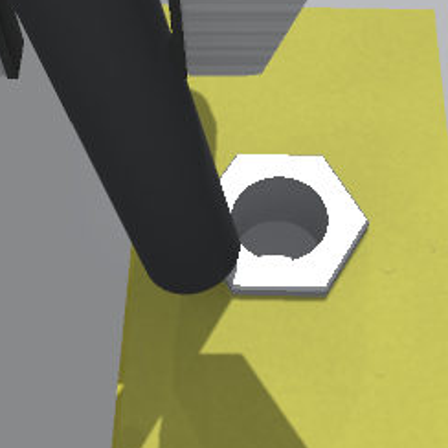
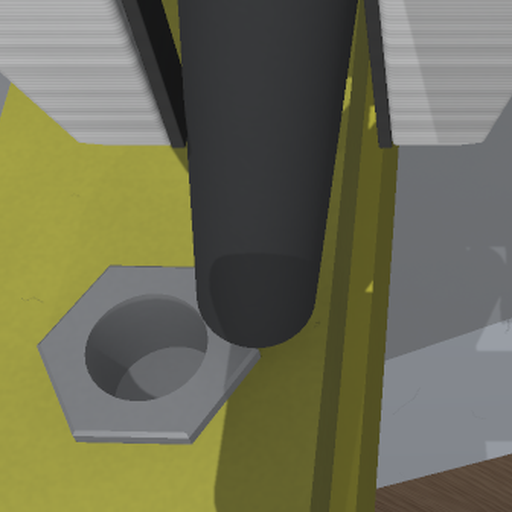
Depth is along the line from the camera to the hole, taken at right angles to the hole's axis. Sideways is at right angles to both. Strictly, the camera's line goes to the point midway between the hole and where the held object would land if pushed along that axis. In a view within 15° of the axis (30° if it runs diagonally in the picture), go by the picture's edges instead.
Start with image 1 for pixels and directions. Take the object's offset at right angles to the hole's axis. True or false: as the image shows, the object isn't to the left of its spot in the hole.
False
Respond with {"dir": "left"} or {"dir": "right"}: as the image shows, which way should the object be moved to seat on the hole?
{"dir": "right"}
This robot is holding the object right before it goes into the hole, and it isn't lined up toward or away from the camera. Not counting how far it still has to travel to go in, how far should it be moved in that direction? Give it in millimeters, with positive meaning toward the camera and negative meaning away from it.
-4.9 mm
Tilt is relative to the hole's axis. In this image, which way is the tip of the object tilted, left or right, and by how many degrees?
Right, 9.8 degrees
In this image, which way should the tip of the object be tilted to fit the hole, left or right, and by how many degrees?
Left, 9.8 degrees
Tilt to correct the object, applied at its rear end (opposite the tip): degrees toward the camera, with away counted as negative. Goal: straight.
4.7°
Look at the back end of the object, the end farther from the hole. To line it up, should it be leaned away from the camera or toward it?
Toward it
